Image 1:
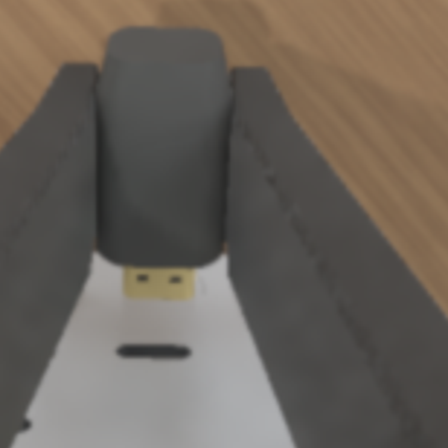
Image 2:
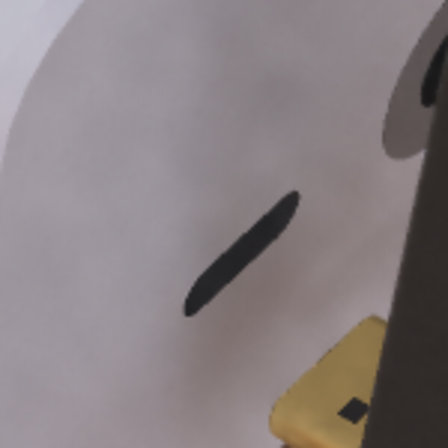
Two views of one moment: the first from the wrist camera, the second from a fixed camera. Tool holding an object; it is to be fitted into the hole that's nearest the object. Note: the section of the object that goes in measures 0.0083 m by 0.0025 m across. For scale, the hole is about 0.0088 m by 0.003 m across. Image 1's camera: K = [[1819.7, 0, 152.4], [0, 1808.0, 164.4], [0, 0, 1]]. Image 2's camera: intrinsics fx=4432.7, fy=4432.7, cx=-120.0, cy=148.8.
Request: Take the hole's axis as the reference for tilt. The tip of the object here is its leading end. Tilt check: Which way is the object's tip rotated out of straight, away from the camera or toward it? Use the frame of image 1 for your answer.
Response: The tip is rotated 7° away from the camera.

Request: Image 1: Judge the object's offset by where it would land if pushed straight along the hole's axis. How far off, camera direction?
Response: 4 mm too far from the camera.
